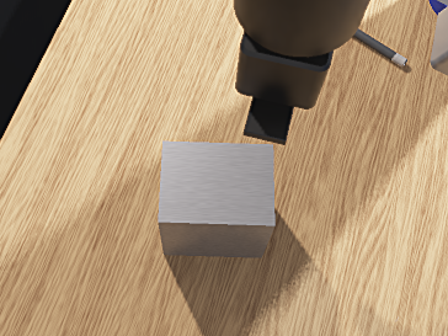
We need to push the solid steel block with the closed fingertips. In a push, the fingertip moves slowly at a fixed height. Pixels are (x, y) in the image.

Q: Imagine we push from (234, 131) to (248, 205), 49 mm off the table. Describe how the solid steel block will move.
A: It slides, and turns clockwise by about 45° (seen from above).
